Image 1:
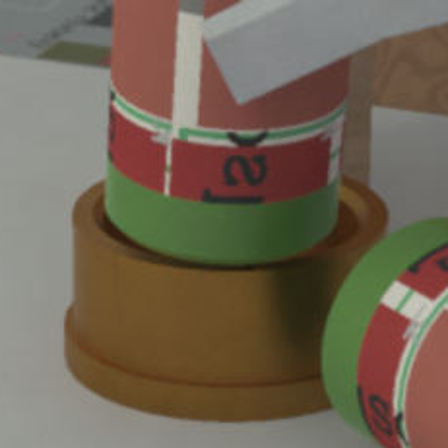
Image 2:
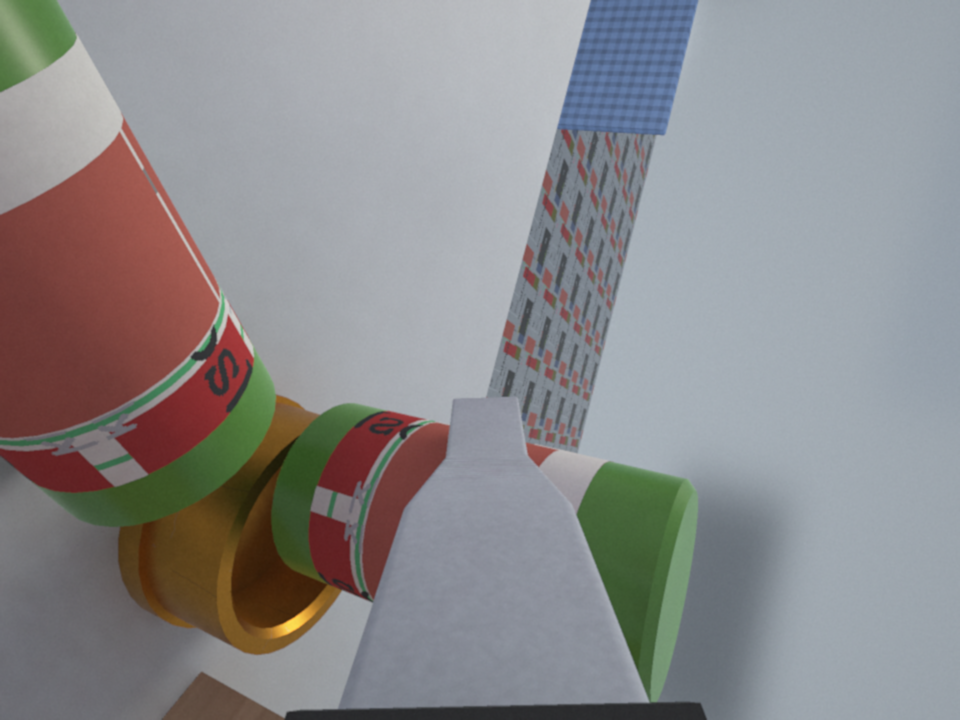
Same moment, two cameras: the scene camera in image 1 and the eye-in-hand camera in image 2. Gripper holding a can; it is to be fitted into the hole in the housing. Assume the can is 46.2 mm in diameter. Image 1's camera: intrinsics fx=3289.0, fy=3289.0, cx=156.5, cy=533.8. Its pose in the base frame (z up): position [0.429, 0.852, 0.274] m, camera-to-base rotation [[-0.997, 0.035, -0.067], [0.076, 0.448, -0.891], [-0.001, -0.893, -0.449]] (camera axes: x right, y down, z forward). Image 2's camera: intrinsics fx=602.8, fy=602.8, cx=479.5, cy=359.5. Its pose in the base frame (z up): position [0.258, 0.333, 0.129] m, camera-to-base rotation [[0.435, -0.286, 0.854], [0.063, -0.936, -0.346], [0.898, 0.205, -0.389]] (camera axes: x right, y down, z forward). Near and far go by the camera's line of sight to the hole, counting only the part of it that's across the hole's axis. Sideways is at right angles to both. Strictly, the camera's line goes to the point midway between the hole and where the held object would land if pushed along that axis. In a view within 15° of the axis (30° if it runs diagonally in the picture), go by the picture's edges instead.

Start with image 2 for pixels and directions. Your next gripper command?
Tilt the can's back end 5° to the far side, pivoting on its leading end. Move the can 13.9 mm toward the bottom of the picture and 7.7 mm to the far side. Then slide it straight in.
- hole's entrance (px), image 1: (230, 211)
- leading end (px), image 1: (220, 217)
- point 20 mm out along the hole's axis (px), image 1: (231, 118)
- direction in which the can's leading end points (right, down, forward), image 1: [-0.05, 0.86, 0.51]
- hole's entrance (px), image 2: (310, 534)
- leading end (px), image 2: (331, 485)
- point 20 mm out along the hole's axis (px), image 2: (370, 558)
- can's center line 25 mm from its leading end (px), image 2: (408, 509)
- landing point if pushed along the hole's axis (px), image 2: (317, 480)
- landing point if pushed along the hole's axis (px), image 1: (220, 240)
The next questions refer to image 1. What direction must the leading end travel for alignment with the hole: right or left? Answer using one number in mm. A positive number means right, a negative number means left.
2.0
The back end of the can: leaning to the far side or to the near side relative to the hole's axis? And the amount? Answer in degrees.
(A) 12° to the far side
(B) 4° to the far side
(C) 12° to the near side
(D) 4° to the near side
D
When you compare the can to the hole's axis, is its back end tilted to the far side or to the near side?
near side
